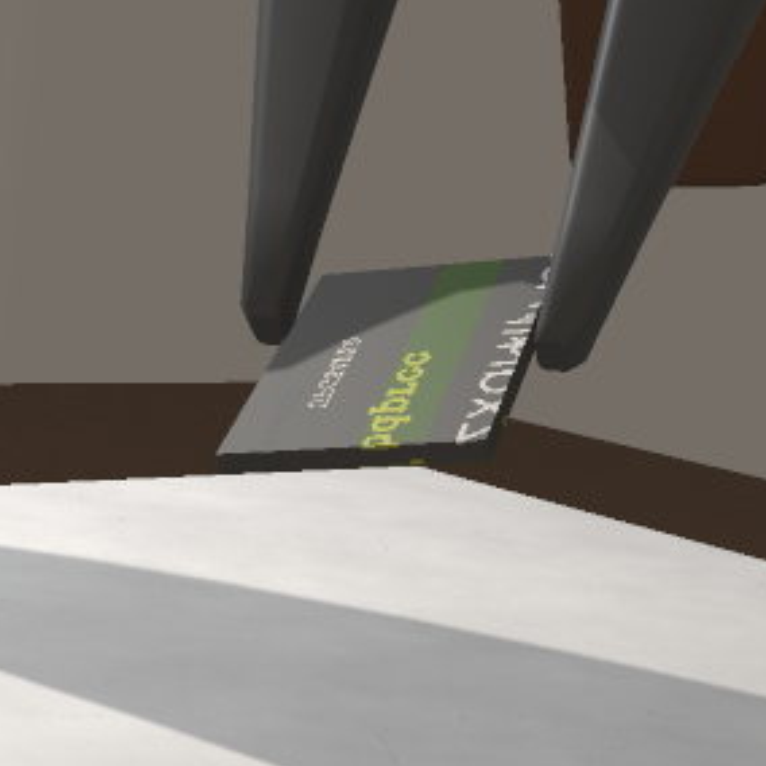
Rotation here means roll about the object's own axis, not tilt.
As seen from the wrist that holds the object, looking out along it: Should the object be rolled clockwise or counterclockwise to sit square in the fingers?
counterclockwise
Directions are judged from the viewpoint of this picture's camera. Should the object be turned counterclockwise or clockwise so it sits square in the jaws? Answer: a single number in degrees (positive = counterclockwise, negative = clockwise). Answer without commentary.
-9
